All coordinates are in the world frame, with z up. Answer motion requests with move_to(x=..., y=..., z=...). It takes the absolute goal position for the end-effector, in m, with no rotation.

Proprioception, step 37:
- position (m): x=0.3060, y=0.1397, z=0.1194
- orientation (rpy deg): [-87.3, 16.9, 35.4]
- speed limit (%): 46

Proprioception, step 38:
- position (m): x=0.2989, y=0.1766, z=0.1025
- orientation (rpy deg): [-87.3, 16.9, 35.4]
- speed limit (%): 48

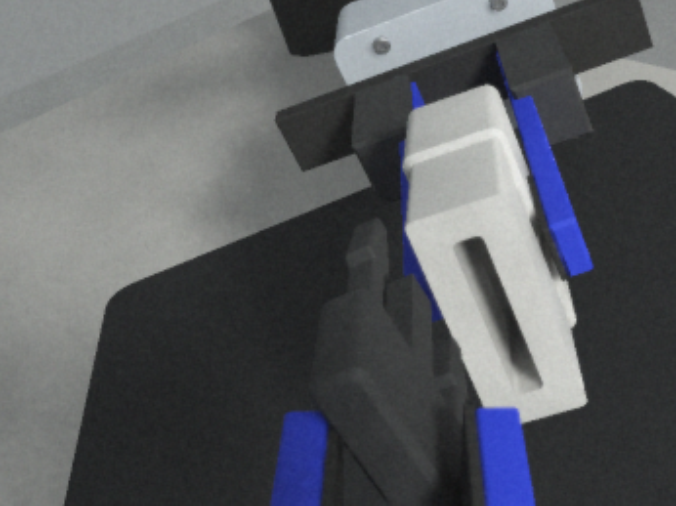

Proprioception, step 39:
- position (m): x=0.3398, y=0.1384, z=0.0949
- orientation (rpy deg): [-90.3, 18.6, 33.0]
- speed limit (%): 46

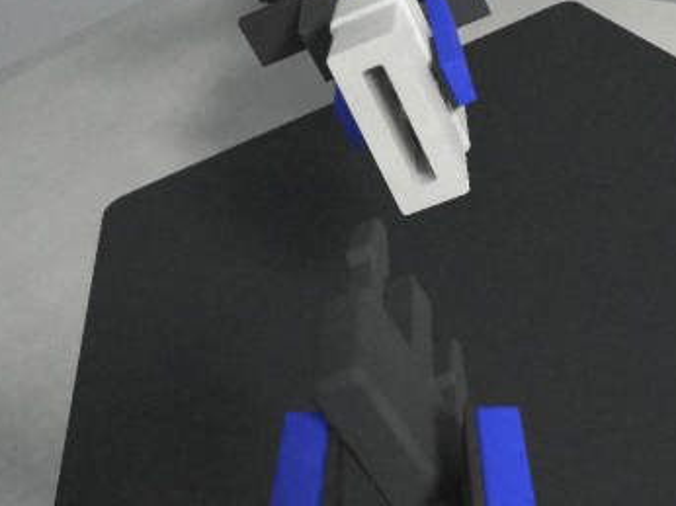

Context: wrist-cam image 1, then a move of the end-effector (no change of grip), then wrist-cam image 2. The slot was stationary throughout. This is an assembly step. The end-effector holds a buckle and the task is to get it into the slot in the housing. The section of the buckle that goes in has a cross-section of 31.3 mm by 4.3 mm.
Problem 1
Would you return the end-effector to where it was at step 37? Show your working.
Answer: Now at x=0.3398, y=0.1384, z=0.0949
Move by x=-0.0338, y=0.0013, z=0.0245
x: 0.3398 - 0.0338 = 0.3060
y: 0.1384 + 0.0013 = 0.1397
z: 0.0949 + 0.0245 = 0.1194
So: move_to(x=0.3060, y=0.1397, z=0.1194)
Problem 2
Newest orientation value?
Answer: [-90.3, 18.6, 33.0]
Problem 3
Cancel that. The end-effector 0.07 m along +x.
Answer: move_to(x=0.4098, y=0.1384, z=0.0949)
